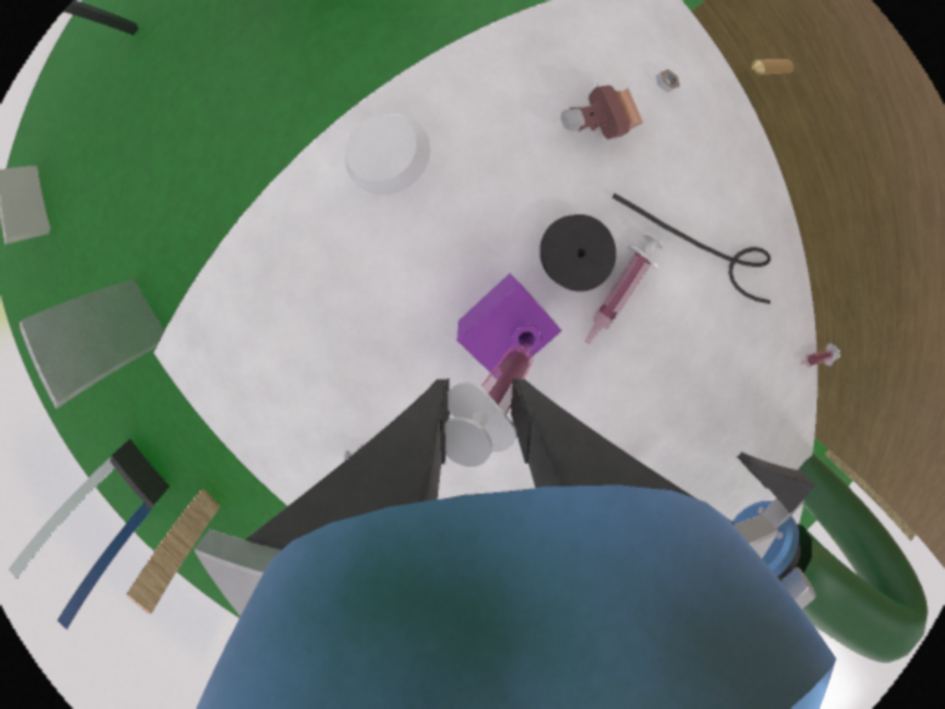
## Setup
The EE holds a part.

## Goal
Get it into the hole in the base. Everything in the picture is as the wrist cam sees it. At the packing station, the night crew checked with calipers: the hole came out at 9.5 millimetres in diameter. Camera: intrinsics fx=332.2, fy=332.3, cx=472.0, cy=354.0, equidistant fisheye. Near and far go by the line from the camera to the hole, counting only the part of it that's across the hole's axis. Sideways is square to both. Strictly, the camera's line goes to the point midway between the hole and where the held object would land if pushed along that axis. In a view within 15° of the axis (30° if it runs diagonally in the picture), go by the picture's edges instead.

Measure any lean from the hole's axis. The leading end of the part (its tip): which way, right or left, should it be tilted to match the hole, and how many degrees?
Left, 18°
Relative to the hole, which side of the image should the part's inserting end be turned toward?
Left
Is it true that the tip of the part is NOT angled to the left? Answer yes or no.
yes
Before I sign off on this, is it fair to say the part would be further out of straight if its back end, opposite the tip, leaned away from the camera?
No
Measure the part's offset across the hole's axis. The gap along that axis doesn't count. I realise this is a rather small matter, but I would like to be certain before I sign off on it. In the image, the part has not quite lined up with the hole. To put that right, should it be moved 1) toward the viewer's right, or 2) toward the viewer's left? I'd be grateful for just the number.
1
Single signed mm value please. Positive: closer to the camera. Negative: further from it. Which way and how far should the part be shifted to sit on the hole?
2
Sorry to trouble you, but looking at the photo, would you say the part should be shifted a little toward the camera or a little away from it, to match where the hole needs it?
toward
